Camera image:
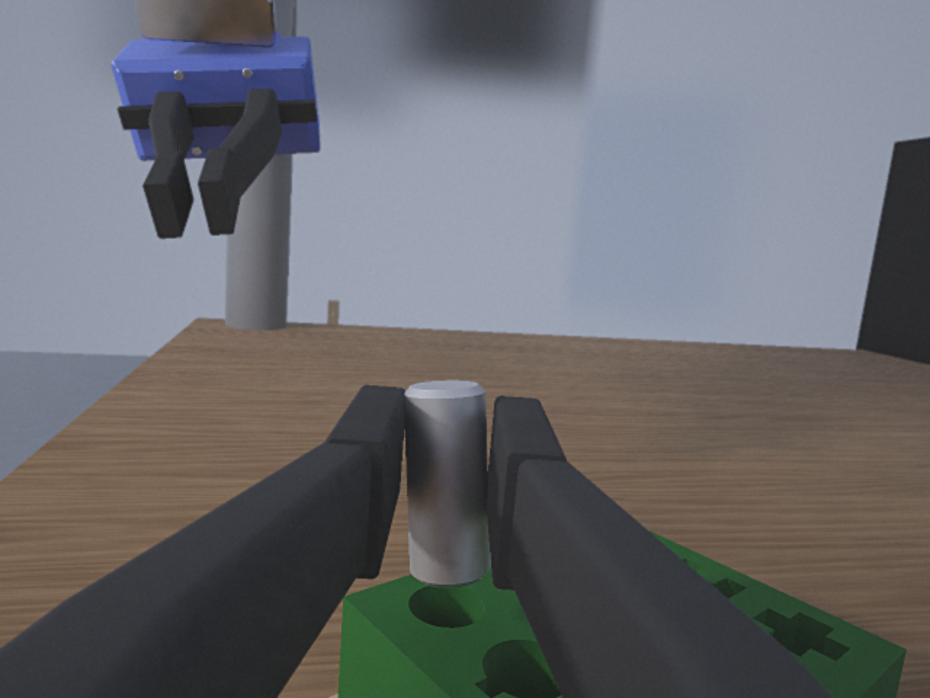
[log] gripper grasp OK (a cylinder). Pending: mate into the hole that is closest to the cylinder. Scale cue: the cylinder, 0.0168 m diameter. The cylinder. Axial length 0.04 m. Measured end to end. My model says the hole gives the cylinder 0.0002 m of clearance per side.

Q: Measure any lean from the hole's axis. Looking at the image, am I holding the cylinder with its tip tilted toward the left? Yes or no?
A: No
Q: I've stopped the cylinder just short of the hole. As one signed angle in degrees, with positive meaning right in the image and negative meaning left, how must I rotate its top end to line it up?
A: 6.5°
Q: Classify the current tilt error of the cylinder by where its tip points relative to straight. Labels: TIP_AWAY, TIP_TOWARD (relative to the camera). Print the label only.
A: TIP_TOWARD
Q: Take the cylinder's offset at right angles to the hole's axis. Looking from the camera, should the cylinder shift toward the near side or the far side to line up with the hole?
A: Far side
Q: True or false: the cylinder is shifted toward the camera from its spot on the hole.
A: True
